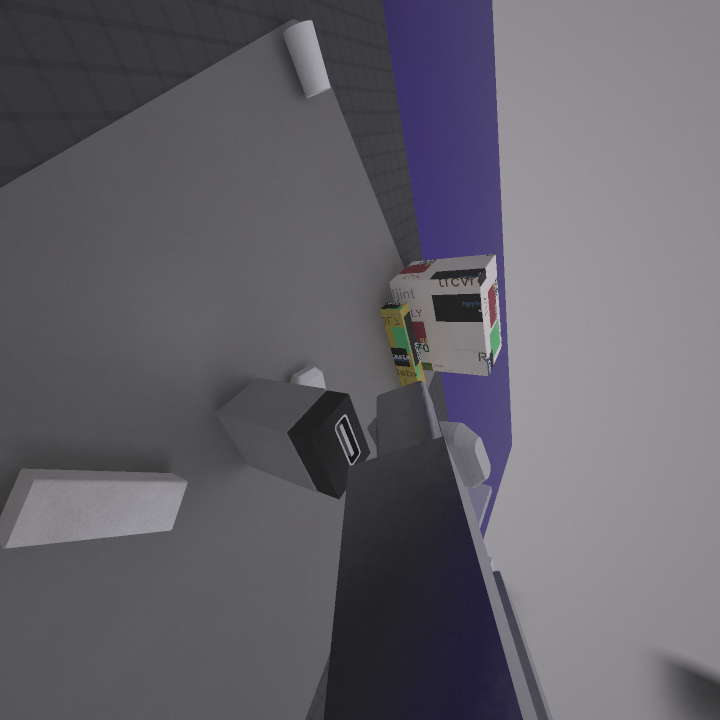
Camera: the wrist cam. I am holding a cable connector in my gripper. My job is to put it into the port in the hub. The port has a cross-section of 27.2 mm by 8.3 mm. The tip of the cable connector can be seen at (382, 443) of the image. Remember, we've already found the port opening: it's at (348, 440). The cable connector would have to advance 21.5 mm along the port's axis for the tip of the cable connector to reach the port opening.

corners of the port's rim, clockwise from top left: (344, 415), (359, 453), (351, 465), (335, 427)
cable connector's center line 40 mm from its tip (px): (462, 455)
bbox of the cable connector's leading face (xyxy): [366, 416, 396, 470]
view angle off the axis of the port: 55.5°
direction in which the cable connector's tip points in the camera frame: [-0.76, 0.05, 0.65]
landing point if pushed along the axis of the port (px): (345, 434)
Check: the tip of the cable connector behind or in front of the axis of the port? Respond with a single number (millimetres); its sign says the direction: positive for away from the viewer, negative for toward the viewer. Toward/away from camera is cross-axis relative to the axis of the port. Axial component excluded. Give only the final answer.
-3.7
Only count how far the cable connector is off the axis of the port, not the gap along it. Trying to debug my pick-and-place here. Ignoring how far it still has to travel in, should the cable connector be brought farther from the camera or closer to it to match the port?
Farther
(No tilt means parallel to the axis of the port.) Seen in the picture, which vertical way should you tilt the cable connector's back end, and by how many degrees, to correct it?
Down, 4.2°
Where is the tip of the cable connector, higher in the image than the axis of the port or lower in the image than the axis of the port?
higher
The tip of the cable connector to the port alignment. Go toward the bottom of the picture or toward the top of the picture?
down
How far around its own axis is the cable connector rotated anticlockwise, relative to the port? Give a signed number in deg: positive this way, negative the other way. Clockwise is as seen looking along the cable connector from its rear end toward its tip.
0.4
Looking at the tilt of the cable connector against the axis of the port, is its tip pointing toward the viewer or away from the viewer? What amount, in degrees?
away, 8.9°
